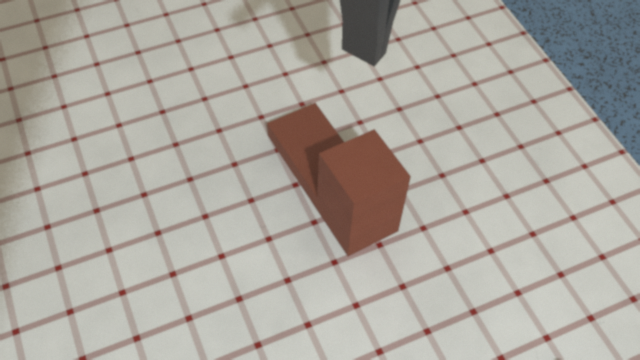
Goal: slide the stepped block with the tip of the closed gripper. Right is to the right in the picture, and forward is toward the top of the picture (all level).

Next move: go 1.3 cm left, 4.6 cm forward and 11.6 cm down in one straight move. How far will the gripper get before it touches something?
About 11.9 cm
